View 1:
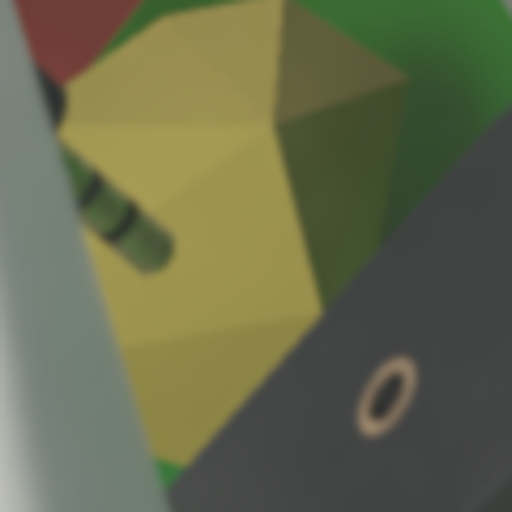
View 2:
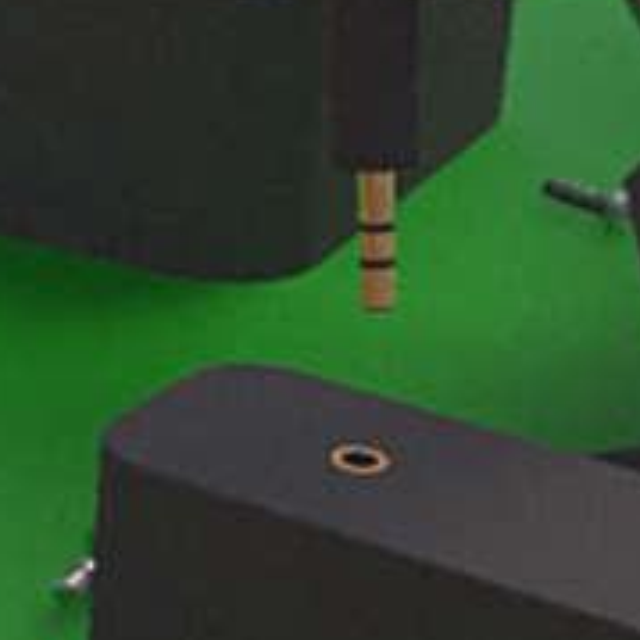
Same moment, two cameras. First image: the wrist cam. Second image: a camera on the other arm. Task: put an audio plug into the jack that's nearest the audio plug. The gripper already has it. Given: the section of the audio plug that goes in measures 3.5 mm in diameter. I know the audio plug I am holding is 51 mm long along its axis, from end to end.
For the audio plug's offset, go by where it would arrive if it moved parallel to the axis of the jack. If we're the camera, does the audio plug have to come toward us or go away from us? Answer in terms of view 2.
away from us

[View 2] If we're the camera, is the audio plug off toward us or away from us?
toward us

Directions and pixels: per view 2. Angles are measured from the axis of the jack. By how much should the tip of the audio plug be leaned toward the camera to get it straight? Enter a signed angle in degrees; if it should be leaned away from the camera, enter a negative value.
-10°

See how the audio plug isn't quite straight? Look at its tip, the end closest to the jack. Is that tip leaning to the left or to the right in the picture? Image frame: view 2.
Right

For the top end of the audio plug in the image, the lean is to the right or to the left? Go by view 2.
left

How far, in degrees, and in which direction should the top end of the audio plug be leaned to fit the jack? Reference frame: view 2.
7° to the right
